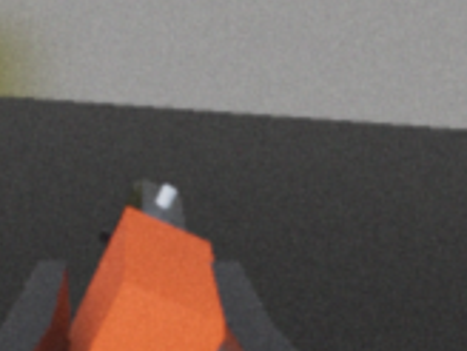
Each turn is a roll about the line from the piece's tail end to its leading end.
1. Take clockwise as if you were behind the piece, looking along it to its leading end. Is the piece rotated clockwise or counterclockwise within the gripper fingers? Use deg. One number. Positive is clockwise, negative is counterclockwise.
+24.8
